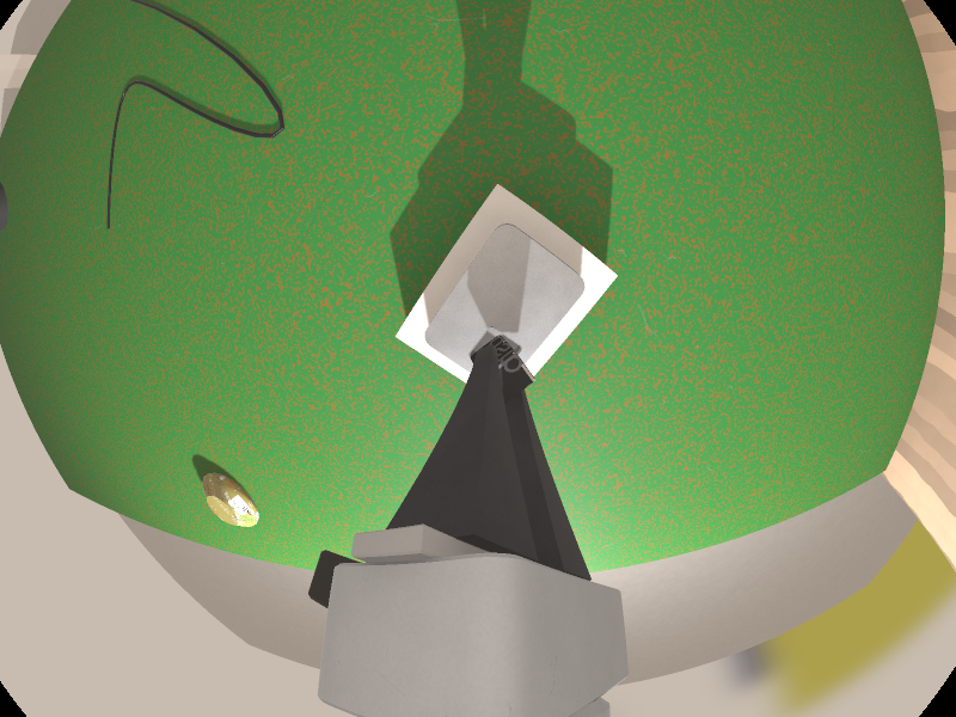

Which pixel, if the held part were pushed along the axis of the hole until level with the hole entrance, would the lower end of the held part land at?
(495, 351)
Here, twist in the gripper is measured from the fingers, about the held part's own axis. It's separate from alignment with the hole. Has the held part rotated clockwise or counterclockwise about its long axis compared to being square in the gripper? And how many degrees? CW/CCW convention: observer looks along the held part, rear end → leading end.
2° clockwise
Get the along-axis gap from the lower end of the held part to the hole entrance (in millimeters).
9.1
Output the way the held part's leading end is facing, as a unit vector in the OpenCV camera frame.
[-0.22, -0.39, 0.90]
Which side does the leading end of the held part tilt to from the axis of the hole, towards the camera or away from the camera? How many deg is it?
2° away
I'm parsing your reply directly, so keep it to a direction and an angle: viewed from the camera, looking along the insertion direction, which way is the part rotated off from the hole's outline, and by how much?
clockwise 20°
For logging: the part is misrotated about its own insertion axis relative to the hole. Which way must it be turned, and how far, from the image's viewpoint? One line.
counterclockwise 20 degrees
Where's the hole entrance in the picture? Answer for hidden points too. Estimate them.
(495, 351)
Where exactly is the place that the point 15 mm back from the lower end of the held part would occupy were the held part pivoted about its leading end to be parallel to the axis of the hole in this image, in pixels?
(493, 372)
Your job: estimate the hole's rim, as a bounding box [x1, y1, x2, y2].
[469, 326, 521, 374]
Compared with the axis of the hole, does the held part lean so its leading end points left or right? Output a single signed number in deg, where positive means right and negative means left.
-18
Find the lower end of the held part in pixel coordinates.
(494, 358)
